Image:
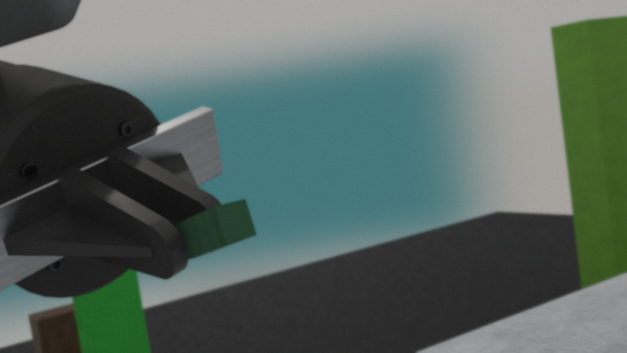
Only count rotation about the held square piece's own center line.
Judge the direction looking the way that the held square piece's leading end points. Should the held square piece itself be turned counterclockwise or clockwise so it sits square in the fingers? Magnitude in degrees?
13.2° clockwise
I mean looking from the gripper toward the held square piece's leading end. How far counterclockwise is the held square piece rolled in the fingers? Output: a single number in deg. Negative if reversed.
13.2
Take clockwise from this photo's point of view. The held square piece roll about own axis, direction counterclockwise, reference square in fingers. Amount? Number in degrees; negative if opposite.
-13.2
